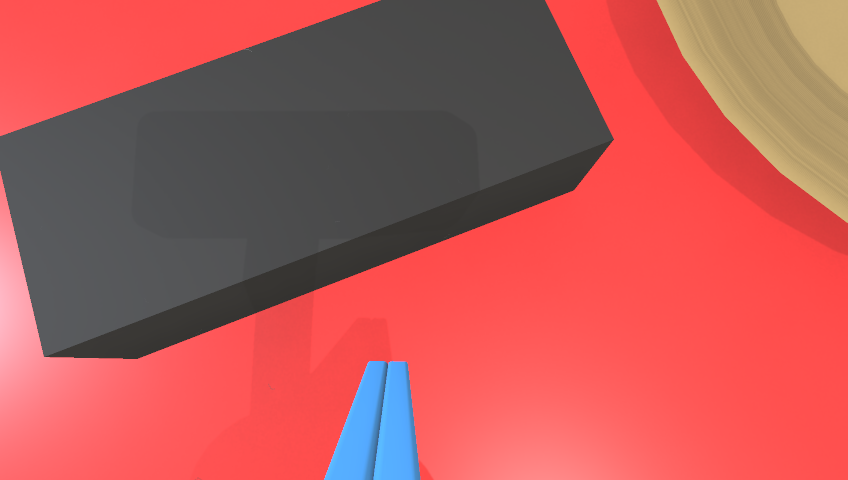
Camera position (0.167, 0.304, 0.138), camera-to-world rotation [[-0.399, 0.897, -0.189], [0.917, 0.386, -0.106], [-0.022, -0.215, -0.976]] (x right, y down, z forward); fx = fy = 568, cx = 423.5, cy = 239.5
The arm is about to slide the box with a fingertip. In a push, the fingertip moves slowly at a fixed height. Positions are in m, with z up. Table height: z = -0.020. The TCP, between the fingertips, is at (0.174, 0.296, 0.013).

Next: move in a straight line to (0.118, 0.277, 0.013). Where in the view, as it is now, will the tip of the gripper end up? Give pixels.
(411, 120)

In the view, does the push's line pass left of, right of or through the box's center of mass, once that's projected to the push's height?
Right of it

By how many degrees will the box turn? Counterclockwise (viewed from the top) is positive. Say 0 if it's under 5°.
22

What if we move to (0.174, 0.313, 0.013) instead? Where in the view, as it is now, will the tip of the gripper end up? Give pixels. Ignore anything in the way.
(460, 412)

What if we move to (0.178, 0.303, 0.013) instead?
(412, 412)

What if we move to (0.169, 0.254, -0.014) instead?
(262, 296)
